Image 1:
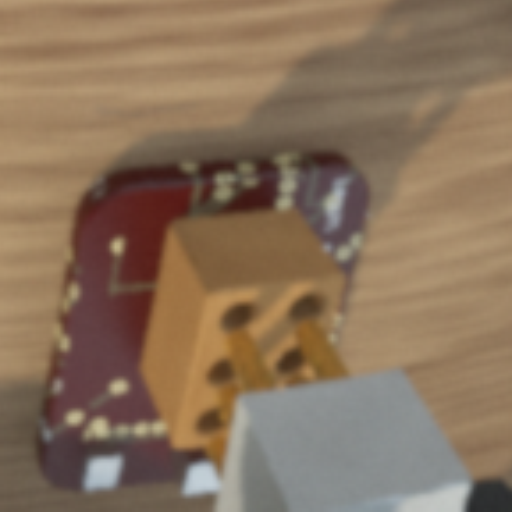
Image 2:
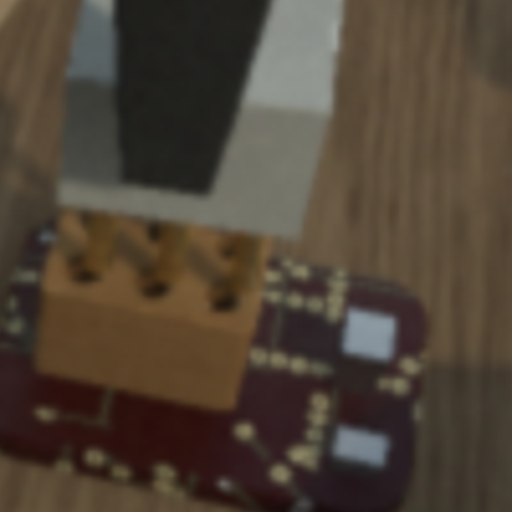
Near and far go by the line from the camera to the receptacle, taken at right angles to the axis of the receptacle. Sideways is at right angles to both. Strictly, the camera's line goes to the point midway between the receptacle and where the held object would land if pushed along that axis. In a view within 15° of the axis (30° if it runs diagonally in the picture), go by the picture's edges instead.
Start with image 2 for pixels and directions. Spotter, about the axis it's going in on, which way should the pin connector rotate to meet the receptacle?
Clockwise
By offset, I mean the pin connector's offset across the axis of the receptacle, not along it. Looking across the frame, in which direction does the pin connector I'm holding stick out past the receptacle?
To the right.
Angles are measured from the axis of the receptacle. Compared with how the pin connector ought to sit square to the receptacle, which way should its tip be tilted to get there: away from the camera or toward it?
Toward it
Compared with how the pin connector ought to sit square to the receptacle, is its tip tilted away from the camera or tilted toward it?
Away from the camera
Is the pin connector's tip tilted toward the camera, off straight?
No.
